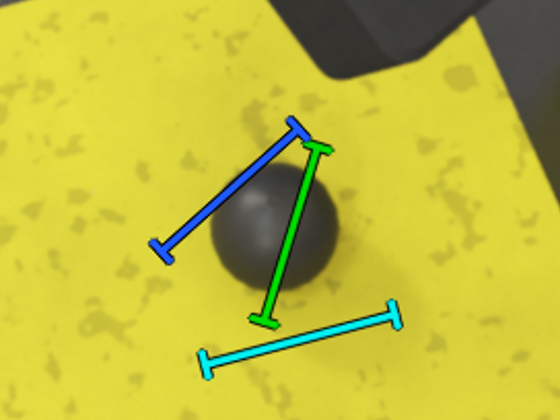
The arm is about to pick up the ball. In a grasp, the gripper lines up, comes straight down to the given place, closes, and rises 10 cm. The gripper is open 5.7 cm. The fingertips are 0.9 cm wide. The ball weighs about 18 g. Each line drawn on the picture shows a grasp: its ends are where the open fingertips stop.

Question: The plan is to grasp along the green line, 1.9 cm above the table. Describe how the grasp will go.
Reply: It's held firmly, and lifts cleanly.
